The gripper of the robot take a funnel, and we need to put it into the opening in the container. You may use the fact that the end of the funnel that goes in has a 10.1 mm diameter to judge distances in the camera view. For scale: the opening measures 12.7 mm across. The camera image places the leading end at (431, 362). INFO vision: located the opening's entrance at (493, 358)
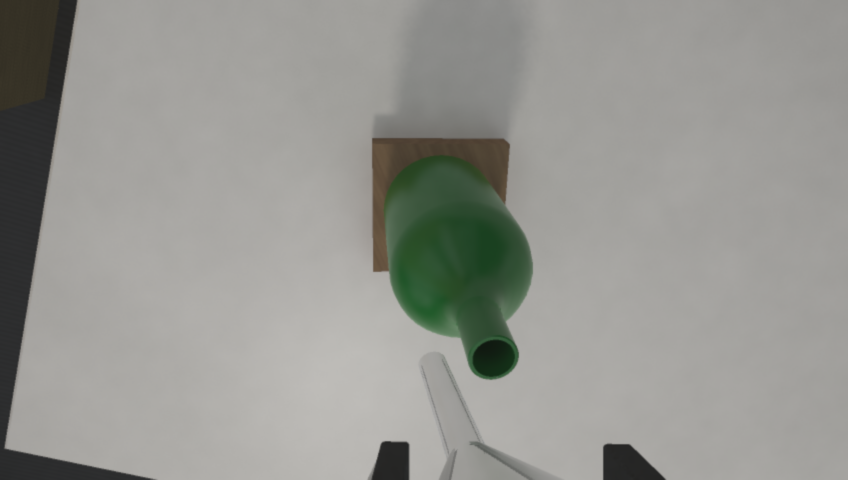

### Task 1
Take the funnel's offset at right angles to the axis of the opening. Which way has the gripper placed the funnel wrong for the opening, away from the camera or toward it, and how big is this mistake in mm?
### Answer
Toward the camera, 5 mm.

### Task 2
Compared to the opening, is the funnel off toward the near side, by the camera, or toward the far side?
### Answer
Toward the near side, 5 mm.

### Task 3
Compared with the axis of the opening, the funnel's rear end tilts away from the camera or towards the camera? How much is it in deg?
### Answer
Away, 9°

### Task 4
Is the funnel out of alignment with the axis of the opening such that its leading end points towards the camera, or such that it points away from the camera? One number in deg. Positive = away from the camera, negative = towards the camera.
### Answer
-9

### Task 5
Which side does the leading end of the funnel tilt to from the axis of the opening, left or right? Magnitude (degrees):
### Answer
Left, 6°

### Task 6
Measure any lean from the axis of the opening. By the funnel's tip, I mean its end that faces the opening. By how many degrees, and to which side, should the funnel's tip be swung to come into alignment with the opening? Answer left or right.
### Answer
6 degrees, right
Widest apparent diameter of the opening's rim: 43 px
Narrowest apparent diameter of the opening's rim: 36 px
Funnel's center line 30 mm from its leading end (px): (461, 441)
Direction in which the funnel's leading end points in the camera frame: [-0.23, -0.47, 0.85]

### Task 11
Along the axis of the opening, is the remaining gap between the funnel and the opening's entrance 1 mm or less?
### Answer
Yes
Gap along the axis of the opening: 1 mm
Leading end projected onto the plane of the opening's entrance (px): (431, 361)
